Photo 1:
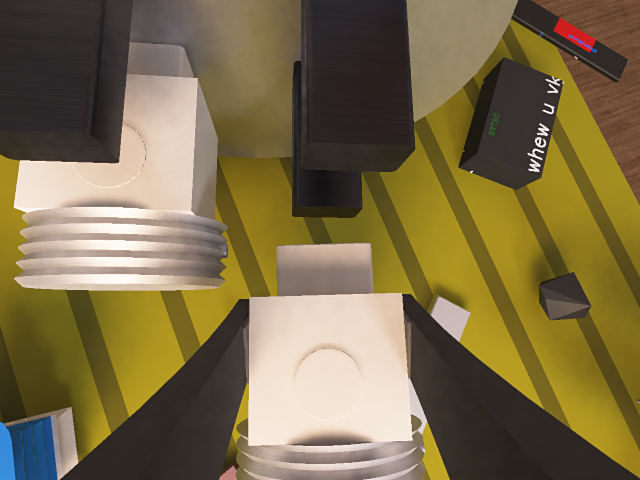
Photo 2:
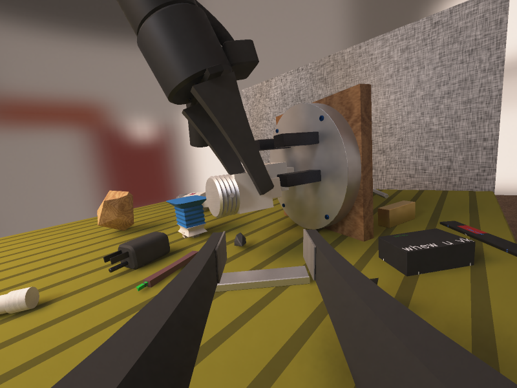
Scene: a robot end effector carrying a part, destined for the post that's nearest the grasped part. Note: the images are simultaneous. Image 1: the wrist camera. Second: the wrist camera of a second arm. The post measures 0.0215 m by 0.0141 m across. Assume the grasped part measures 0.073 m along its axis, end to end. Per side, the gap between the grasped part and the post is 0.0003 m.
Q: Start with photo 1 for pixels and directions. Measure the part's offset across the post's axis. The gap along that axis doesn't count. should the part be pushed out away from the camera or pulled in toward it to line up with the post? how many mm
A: pulled in toward the camera, 6.4 mm

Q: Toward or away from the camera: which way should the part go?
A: Toward the camera

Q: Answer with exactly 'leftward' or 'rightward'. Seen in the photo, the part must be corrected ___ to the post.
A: rightward

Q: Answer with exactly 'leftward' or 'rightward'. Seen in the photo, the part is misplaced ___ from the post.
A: leftward

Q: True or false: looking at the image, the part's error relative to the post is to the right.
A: False
